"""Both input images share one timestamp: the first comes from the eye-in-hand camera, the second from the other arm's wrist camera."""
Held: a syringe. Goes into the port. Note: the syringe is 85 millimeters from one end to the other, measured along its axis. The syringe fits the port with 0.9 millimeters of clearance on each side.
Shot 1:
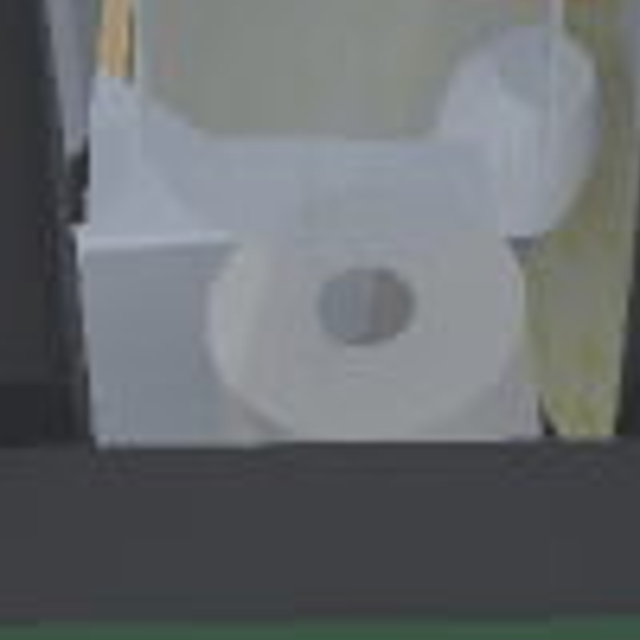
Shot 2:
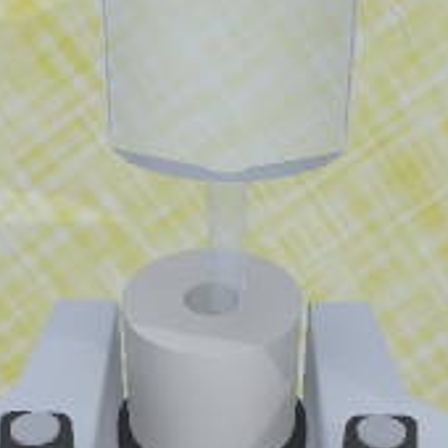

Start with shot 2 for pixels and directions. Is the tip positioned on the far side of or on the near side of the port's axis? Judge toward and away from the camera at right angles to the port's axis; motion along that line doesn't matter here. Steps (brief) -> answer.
Shot 2: tip at (226, 305), port at (211, 298)
Shot 1: tip at (338, 326), port at (365, 306)
Let g be the gap along the axis, d the offset away from shot 2's camera, and s the offset to the right in shot 2
s ≈ 1.5 mm
In shot 2 it looks -0.8 mm out along the axis: 0.81 g + 0.59 d = -0.8
In shot 1 it looks -1.8 mm across the axis (right is positive): 1.0 d - 0.04 s = -1.8
Solving: g = 0.3 mm, d = -1.7 mm
Final answer: Near side

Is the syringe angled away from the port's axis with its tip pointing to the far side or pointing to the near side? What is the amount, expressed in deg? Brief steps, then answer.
Tip at (226, 305)
20 mm back along its center line: (228, 121)
If it were straight, that would be at (227, 132)
The difference has a component of 12.8 px to the far side
At about 4.99 px/mm, that's 12.8 / 4.99 = 2.6 mm
Its back end leans asin(2.6 / 20) = 7° that way, so its tip points to the near side
Final answer: Near side, 7°

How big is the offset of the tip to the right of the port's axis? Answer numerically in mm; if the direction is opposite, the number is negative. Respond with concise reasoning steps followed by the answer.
Tip at (226, 305), port at (211, 298)
Gap along the axis ≈ 0.3 mm
Pushed straight in, it lands at (226, 308)
Its miss has a component of 14.1 px right
Scale that way ≈ 9.43 px/mm
Offset = 14.1 / 9.43 = 1.5 mm
Final answer: 1.5
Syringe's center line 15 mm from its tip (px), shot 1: (343, 148)
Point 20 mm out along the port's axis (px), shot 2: (211, 127)
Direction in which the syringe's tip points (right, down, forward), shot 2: [-0.01, 0.83, 0.55]
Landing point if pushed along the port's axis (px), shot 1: (339, 329)
